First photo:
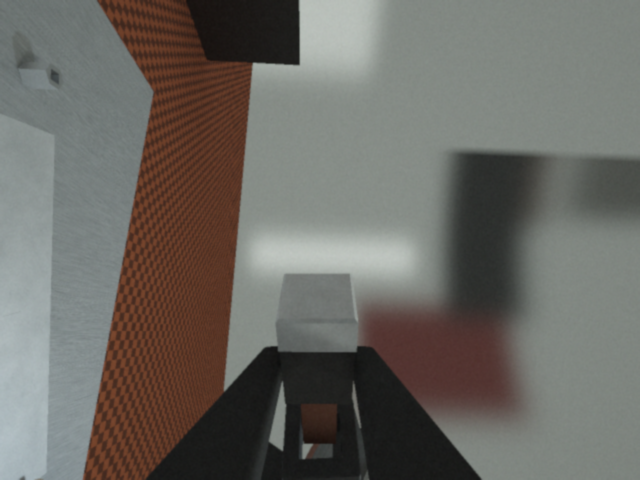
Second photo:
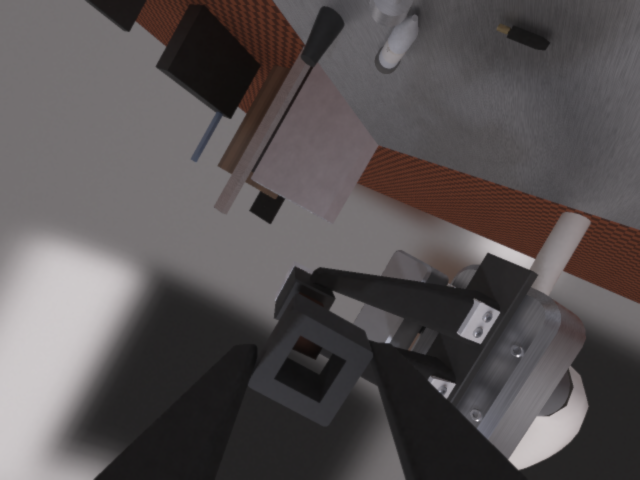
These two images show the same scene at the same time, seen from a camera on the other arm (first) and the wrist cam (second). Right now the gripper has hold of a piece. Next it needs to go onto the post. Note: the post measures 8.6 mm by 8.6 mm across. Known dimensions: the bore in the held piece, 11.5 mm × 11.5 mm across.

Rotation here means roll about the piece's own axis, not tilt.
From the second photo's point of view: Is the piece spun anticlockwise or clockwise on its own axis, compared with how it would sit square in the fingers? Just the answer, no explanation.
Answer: Clockwise
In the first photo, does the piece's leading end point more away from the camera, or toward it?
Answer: Toward
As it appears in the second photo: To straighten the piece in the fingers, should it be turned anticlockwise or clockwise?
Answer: Anticlockwise
